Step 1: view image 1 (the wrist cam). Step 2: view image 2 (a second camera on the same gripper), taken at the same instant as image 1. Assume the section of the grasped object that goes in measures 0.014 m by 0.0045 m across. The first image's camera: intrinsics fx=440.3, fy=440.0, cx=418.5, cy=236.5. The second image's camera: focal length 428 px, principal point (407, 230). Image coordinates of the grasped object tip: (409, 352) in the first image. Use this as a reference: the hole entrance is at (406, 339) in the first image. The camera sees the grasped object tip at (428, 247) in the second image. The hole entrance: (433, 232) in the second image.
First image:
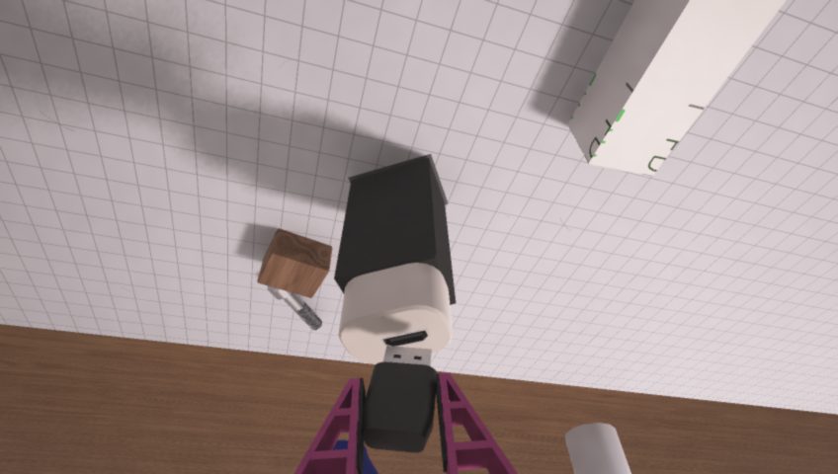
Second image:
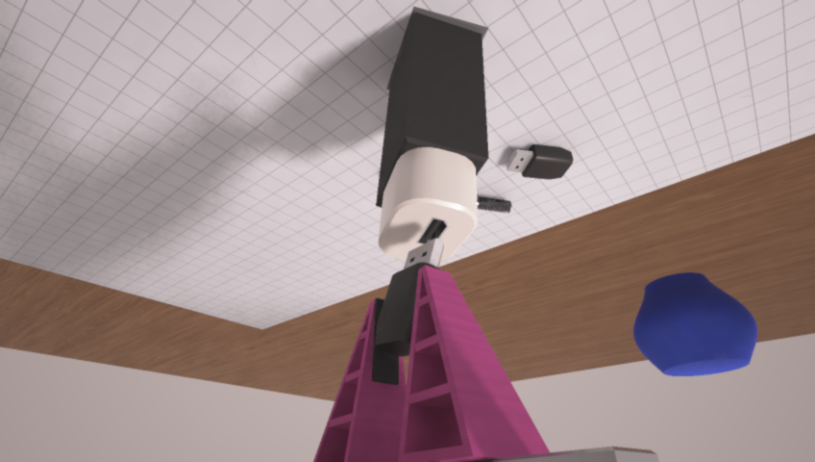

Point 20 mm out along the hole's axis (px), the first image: (406, 396)
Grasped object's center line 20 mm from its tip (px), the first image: (399, 406)
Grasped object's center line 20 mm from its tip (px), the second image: (410, 311)
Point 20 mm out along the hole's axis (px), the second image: (431, 294)
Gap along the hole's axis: 7 mm
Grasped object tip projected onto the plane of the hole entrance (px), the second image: (428, 228)
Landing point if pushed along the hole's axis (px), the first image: (409, 334)
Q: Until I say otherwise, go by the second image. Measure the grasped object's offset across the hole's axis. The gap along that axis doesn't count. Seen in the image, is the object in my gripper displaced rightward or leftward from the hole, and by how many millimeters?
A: Leftward, 1 mm
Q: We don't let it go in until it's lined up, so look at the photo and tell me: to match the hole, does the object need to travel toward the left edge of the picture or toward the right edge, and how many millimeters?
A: Toward the right edge, 1 mm
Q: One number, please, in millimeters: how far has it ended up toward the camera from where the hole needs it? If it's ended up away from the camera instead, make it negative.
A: +2 mm
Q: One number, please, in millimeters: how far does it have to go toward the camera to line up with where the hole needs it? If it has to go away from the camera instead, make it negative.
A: -2 mm
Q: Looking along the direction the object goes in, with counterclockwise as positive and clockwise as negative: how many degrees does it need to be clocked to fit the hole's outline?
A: 16.7°
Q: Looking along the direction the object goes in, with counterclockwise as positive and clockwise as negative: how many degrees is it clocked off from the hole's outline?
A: -16.7°
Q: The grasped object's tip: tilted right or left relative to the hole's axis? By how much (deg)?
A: 11.9 degrees right
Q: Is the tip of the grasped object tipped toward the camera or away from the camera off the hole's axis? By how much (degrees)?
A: 0.7 degrees toward
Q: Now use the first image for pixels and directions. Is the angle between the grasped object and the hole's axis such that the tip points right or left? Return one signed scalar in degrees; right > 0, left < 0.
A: +7.7
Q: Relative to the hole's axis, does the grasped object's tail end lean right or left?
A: Left
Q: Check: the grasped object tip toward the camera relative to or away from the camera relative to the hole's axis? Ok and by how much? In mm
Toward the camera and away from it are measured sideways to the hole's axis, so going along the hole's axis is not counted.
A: 2 mm toward
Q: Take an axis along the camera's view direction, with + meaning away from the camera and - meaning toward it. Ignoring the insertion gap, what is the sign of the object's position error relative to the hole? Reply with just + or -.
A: -
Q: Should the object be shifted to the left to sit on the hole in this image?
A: Yes
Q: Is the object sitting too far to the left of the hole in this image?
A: No
